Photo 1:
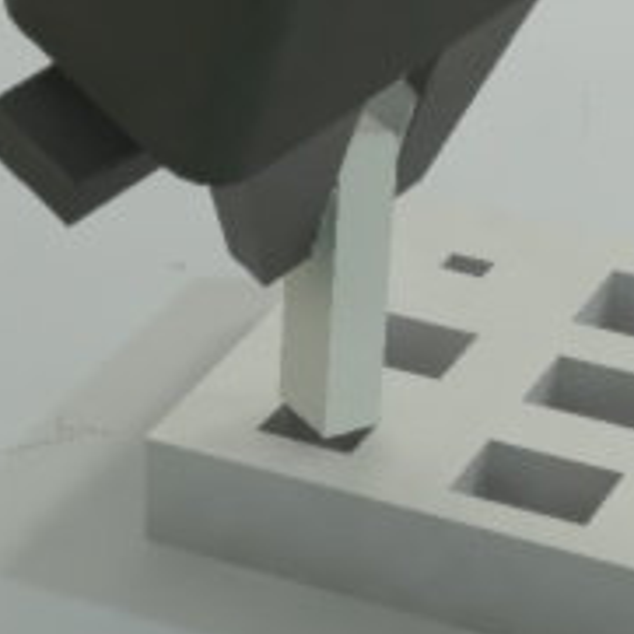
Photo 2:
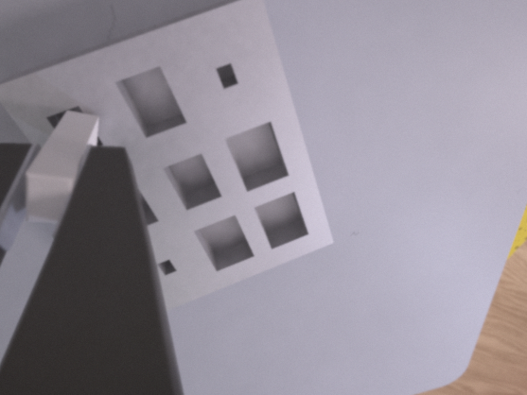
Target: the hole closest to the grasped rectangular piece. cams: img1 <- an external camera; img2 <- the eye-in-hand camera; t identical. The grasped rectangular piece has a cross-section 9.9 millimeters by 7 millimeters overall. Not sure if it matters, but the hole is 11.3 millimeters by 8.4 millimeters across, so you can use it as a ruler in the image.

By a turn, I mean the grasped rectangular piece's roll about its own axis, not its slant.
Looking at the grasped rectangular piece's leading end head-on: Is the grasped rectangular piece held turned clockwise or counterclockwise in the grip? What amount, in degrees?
14° counterclockwise

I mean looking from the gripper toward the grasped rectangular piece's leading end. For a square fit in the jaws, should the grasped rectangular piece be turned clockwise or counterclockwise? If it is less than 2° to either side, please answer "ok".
counterclockwise

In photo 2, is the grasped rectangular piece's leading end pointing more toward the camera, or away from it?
away

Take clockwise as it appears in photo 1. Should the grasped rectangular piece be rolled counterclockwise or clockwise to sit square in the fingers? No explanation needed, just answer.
counterclockwise
